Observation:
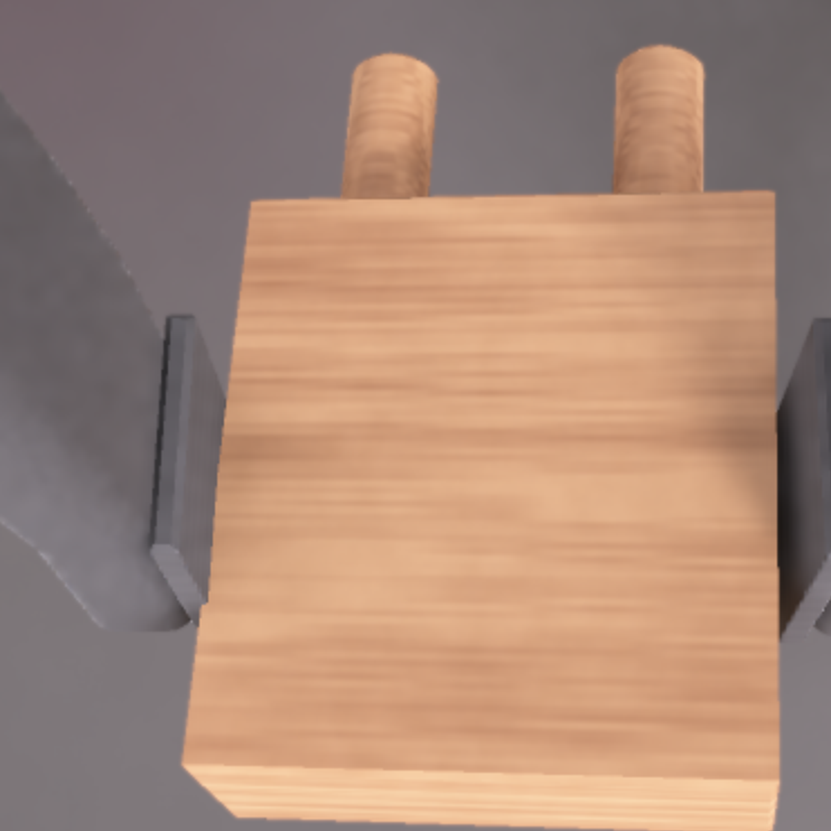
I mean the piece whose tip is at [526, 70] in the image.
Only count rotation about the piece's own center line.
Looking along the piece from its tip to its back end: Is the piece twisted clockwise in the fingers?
yes
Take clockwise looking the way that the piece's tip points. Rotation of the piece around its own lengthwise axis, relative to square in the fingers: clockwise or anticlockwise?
anticlockwise
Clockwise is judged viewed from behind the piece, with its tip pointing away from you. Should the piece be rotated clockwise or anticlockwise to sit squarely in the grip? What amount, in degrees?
clockwise, 6.3°
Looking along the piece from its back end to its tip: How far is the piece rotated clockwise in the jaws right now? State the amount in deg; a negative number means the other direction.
-6.3
